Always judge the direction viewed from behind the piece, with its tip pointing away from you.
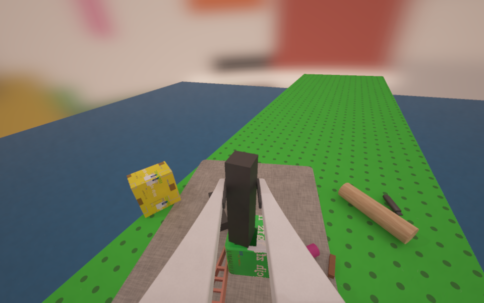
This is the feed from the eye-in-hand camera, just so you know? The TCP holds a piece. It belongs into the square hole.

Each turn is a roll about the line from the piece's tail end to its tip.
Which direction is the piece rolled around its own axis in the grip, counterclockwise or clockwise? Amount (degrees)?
21° clockwise

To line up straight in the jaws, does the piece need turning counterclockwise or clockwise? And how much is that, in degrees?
21° counterclockwise
